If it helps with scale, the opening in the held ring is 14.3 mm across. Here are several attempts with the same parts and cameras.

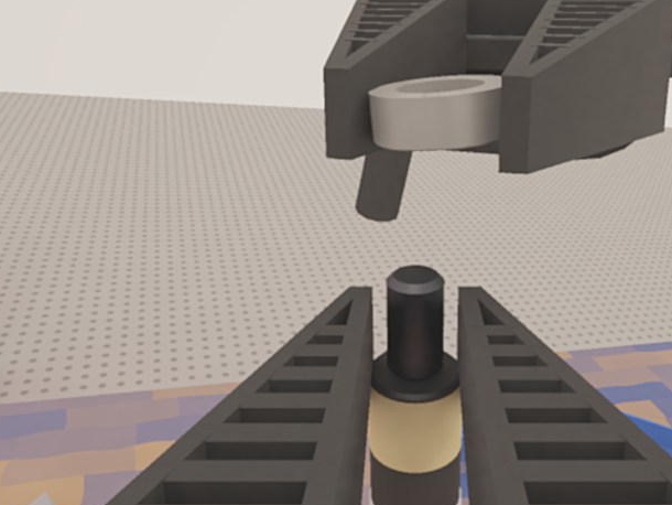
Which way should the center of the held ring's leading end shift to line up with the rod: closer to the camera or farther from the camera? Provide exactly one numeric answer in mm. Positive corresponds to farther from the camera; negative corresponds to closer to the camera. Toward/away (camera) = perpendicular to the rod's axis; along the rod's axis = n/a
-3.0
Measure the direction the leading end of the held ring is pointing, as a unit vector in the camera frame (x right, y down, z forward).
[0.09, 0.97, 0.24]

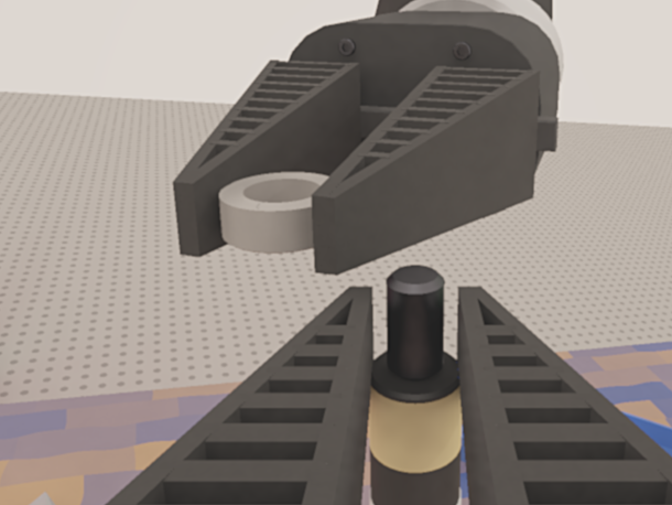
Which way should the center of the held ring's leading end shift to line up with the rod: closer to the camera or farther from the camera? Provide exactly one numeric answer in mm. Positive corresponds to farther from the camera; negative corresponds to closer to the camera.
-18.9
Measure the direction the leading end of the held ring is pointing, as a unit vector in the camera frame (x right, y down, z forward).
[0.00, 0.96, 0.27]

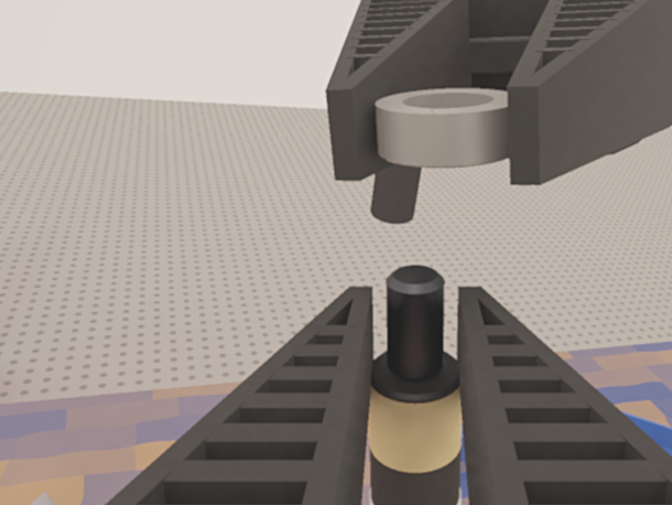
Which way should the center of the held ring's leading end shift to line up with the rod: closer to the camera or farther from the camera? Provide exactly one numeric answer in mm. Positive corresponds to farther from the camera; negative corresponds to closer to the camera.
-0.8
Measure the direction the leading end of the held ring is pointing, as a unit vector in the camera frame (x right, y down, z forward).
[0.04, 0.97, 0.25]

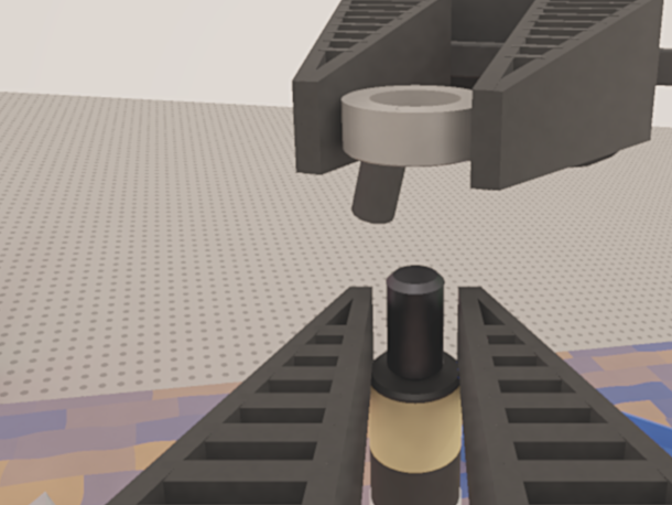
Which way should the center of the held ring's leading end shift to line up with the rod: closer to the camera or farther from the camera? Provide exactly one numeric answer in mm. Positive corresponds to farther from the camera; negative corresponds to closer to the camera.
0.0
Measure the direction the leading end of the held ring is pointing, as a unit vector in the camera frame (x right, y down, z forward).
[0.00, 0.96, 0.27]

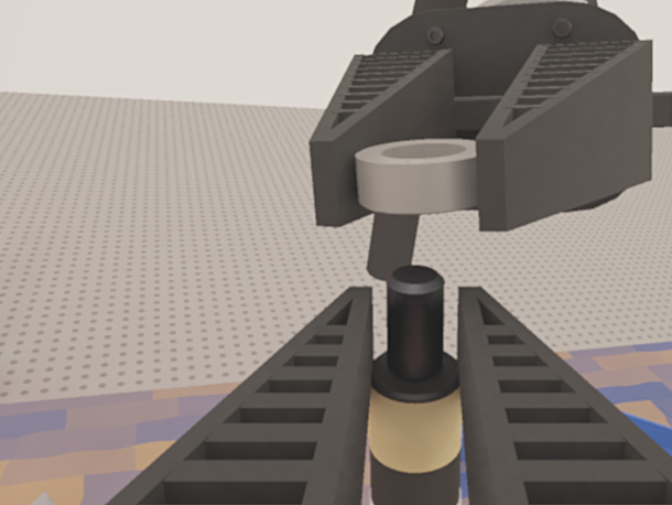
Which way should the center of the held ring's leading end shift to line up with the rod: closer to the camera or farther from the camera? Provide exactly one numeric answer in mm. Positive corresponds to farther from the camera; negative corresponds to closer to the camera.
-4.8
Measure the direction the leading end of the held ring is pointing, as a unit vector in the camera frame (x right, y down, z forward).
[0.06, 0.98, 0.19]

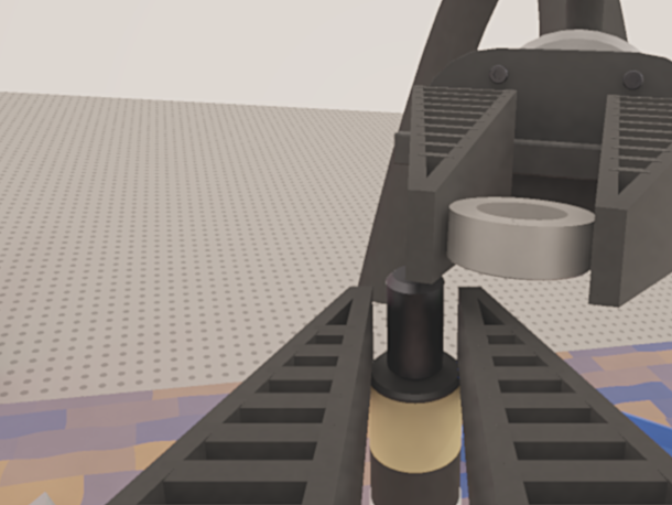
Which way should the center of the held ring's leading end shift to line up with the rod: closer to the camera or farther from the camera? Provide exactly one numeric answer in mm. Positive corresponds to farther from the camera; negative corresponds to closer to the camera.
+3.1
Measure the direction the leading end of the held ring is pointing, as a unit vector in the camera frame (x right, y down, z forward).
[-0.05, 0.99, 0.12]

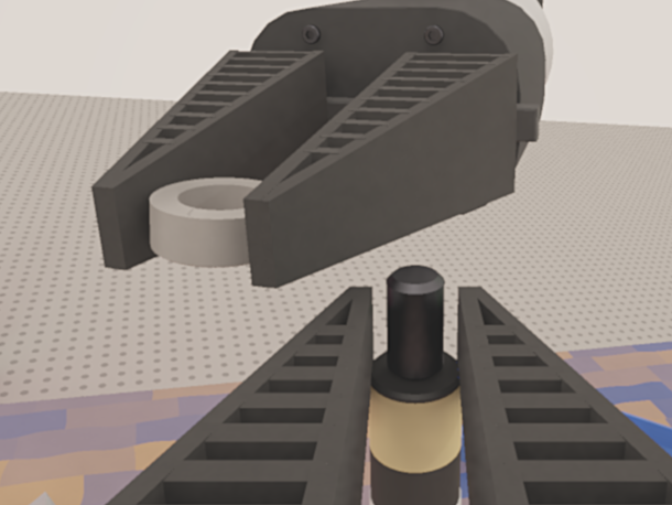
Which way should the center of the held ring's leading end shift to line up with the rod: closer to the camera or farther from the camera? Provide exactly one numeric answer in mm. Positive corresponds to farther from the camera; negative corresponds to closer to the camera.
-8.2
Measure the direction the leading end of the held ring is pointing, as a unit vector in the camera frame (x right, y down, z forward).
[-0.07, 0.97, 0.24]

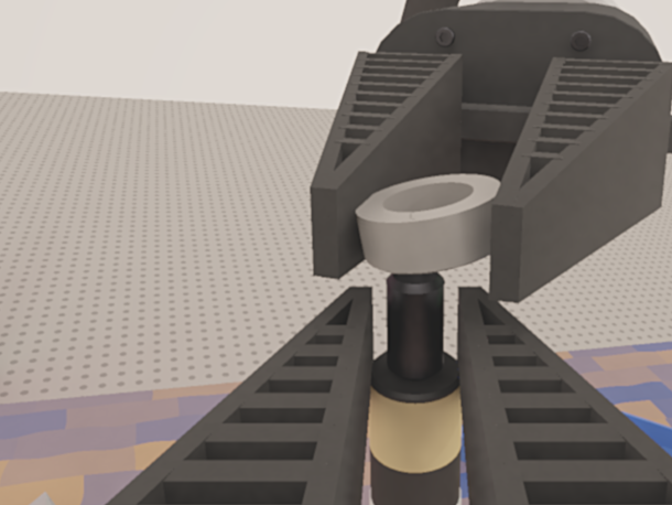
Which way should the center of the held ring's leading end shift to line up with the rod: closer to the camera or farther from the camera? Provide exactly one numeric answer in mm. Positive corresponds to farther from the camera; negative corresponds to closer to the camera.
+4.8
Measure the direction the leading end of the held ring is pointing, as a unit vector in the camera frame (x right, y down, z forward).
[0.18, 0.96, 0.22]
